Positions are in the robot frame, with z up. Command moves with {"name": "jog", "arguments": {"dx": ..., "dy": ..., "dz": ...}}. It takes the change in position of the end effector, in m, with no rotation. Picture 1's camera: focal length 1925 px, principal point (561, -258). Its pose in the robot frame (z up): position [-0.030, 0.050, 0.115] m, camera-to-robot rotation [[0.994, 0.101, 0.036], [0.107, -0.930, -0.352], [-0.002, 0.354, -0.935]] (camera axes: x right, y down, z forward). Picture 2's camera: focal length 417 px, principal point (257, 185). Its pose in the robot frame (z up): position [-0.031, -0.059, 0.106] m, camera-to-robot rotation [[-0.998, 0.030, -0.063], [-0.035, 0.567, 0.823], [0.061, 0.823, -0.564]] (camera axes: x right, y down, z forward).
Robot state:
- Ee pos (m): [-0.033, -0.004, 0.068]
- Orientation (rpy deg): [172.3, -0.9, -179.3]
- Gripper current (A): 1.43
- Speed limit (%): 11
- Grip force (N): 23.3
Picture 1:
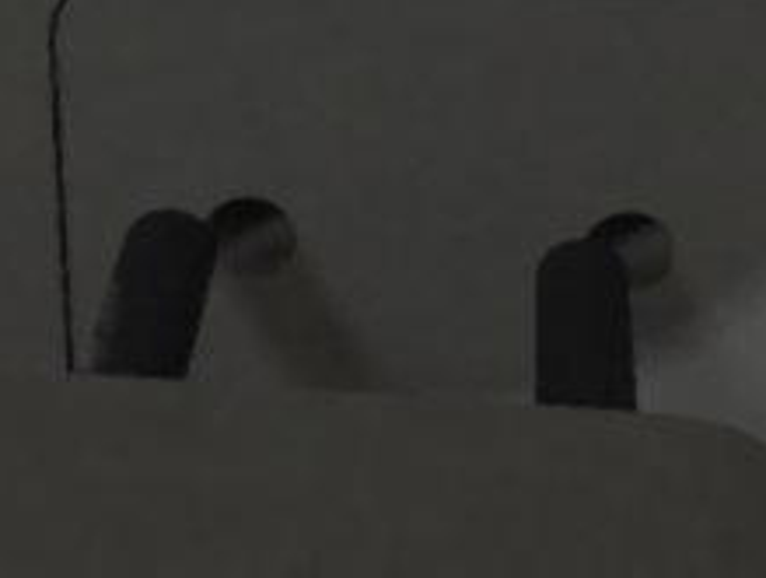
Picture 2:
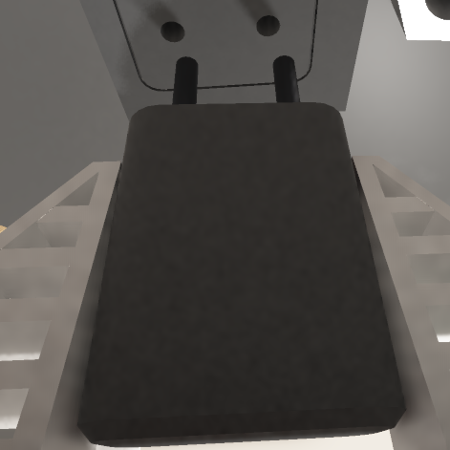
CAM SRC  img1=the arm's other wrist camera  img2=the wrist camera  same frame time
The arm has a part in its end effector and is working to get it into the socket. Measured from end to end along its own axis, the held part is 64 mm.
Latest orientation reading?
[172.3, -0.9, -179.3]
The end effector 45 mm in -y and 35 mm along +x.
{"name": "jog", "arguments": {"dx": 0.035, "dy": -0.045, "dz": 0.000}}
